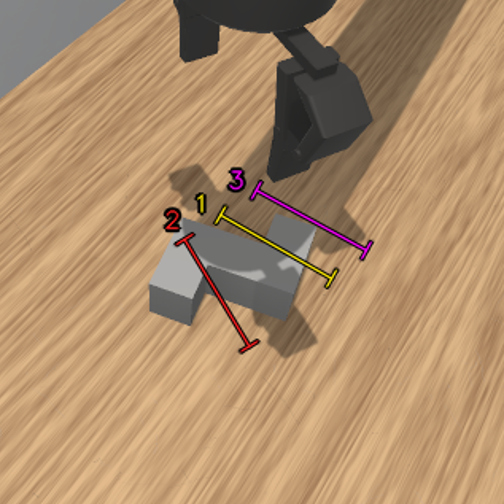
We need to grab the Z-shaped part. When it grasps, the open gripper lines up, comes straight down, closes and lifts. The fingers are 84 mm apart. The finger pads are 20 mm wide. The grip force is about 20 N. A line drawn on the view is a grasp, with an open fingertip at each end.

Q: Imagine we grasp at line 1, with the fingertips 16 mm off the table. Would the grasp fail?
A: No.
